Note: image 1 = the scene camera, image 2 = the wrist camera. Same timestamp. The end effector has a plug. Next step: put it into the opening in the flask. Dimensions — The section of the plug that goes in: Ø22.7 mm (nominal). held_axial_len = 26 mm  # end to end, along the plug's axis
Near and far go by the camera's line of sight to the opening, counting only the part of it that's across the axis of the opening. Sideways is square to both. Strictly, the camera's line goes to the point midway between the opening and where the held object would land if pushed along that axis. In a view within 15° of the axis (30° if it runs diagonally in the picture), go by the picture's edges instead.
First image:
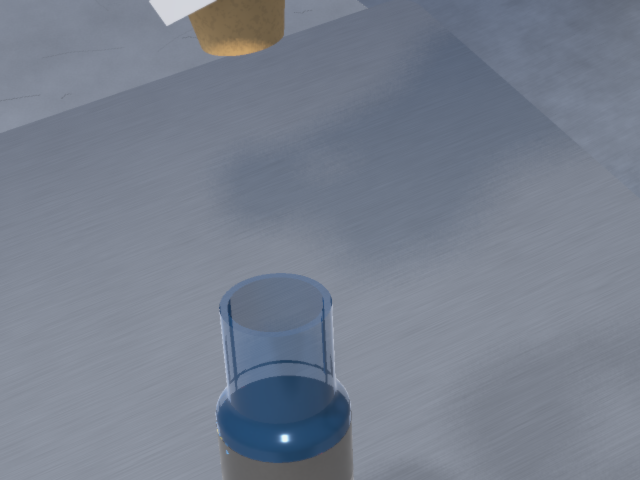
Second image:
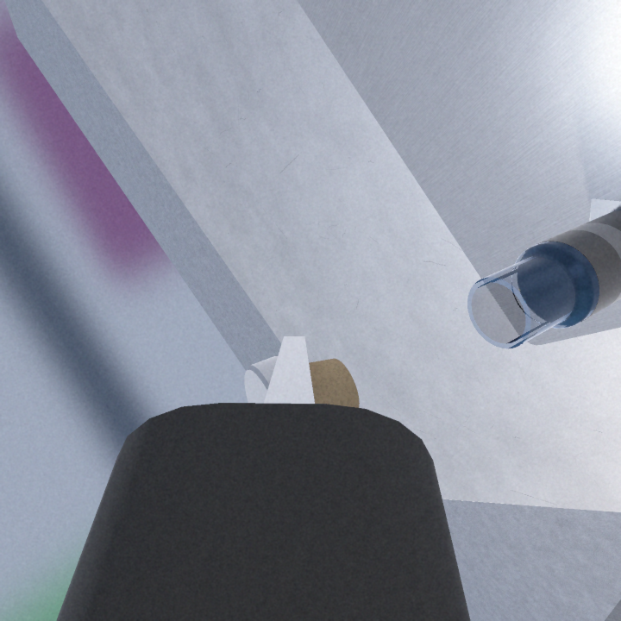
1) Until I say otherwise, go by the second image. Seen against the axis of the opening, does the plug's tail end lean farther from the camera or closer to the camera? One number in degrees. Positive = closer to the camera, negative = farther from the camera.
-4.8
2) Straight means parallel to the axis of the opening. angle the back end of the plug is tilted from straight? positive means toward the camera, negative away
-4.8°
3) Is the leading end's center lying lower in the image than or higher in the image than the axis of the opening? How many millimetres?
Higher, 1 mm
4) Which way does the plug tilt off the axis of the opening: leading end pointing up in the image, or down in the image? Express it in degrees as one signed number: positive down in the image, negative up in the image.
3.5
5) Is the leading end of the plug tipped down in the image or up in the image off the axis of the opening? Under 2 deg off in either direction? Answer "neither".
Down
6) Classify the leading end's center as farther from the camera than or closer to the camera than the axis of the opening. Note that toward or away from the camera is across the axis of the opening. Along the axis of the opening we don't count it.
Farther
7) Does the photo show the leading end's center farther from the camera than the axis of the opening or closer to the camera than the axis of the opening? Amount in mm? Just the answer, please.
Farther, 3 mm
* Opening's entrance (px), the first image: x=275, y=303
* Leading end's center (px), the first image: x=242, y=39
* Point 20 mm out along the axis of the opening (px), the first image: x=270, y=233
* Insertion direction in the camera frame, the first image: [0.04, 0.85, 0.52]
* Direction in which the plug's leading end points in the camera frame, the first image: [0.14, 0.85, 0.51]
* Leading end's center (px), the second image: x=343, y=386
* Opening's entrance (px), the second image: x=497, y=313
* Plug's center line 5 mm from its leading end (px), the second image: x=329, y=392
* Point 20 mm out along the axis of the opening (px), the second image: x=459, y=332
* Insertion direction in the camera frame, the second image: [0.82, -0.32, 0.47]
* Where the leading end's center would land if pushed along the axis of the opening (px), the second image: x=490, y=312
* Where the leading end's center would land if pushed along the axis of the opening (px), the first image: x=263, y=304
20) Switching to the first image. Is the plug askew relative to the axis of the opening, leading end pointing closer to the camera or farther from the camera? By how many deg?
Closer, 0.9 deg
